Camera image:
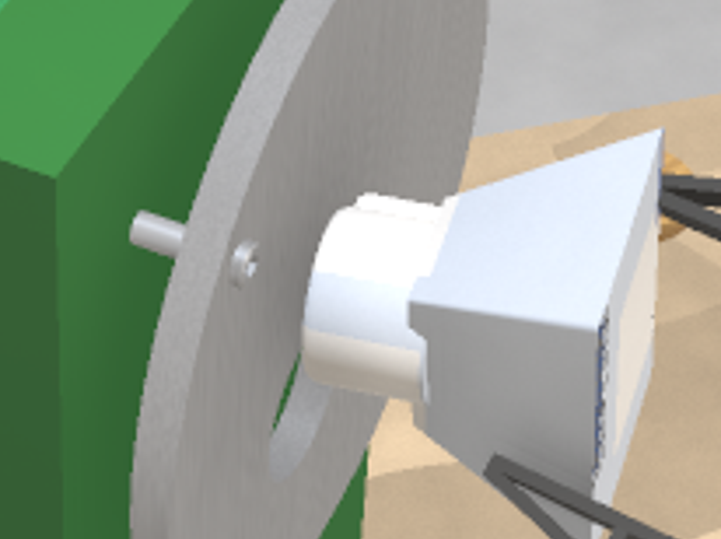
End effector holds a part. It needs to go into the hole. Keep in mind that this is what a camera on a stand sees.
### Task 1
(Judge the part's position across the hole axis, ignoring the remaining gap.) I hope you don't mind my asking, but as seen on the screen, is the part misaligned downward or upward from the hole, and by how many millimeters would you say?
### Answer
Upward, 16.7 mm
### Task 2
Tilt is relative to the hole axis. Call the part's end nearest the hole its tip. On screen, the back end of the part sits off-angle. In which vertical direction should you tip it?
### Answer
Down
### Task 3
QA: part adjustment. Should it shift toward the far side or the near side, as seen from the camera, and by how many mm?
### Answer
Far side, 24.1 mm
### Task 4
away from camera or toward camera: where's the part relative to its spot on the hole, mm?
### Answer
toward camera, 24.1 mm
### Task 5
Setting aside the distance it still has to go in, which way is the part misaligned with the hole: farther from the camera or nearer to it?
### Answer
Nearer
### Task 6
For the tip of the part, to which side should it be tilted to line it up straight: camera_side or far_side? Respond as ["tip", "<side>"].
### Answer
["tip", "far_side"]
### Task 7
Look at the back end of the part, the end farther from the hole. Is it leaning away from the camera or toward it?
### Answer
Away
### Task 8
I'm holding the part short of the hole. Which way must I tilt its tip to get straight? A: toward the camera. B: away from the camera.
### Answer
B
